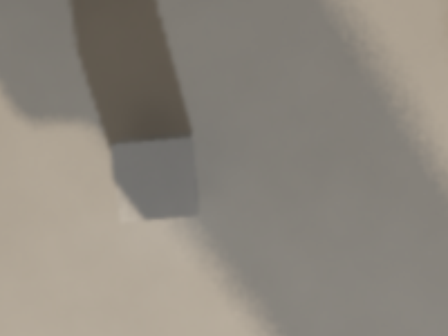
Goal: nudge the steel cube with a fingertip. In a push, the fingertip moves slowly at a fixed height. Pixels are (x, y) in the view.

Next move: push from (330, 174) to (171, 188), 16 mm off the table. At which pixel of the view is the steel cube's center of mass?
(157, 175)

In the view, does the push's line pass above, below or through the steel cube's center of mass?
Below it

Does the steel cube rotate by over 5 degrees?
Yes.
